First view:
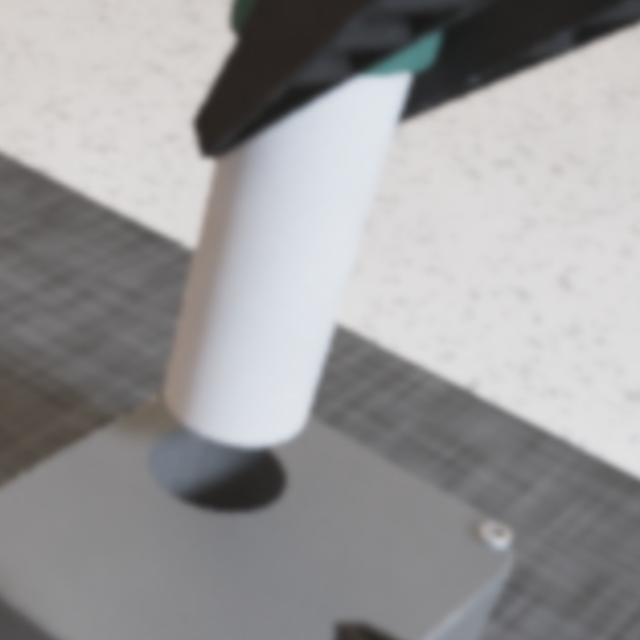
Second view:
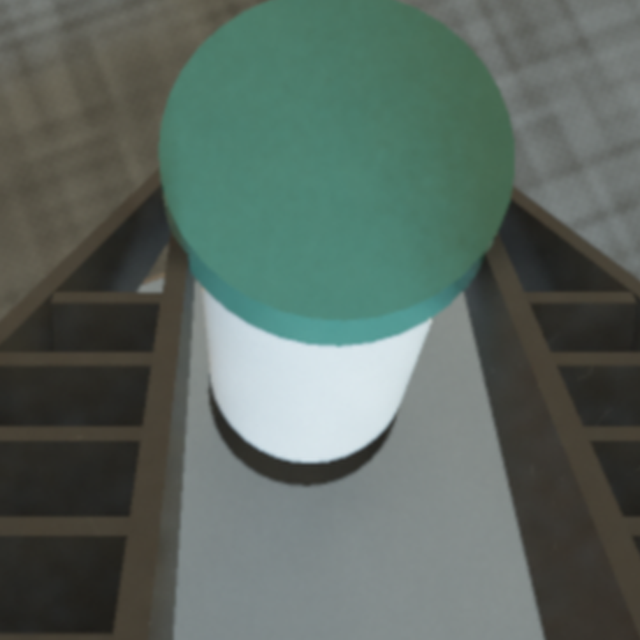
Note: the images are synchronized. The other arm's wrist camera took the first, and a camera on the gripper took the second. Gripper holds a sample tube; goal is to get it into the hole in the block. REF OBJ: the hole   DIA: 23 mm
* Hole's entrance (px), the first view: [216, 468]
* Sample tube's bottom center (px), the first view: [233, 406]
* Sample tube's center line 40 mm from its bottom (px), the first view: [295, 168]
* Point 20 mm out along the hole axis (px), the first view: [243, 365]
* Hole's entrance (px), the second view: [303, 389]
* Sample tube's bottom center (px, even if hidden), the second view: [308, 364]
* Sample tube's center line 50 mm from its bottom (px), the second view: [327, 217]
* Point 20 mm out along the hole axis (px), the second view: [309, 347]
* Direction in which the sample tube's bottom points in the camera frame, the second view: [0.00, 0.38, 0.92]
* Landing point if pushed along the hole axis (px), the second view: [304, 389]
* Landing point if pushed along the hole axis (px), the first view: [217, 468]
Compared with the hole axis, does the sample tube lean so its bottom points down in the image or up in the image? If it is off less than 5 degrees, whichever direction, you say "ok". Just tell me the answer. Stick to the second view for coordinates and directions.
ok
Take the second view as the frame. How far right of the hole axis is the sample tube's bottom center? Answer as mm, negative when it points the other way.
0
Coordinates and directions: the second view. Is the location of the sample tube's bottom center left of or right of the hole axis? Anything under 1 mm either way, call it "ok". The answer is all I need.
ok
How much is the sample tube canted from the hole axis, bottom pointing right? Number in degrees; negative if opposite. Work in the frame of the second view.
0.0
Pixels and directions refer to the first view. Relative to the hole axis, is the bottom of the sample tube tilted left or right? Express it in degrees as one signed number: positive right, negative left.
0.0
